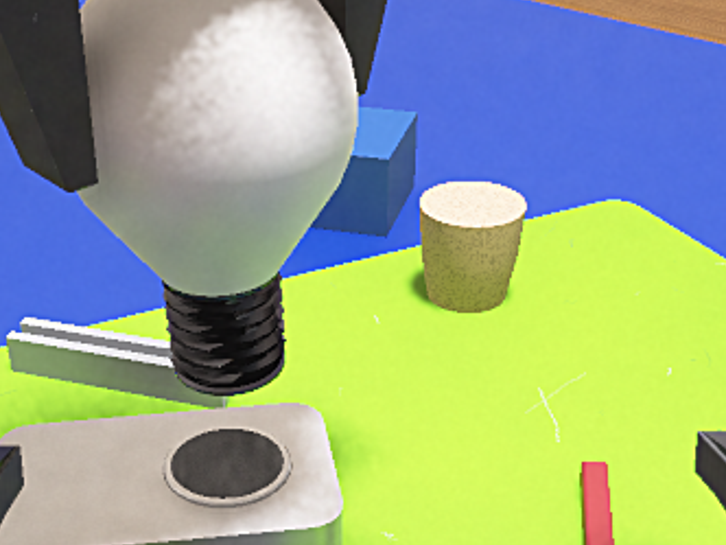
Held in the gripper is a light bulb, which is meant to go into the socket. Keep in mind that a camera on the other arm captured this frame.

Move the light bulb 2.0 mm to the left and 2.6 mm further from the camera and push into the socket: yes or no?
Yes. It's already straight, so go ahead.
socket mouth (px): [227, 462]
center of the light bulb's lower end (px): [229, 365]
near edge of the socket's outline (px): [229, 498]
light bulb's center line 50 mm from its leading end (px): [209, 158]
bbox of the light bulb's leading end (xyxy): [177, 336, 282, 396]
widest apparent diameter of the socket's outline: 113 px
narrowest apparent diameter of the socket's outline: 69 px
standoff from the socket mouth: 29.3 mm
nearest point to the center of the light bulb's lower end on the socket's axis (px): [220, 359]
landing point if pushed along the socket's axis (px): [236, 468]
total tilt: 2°
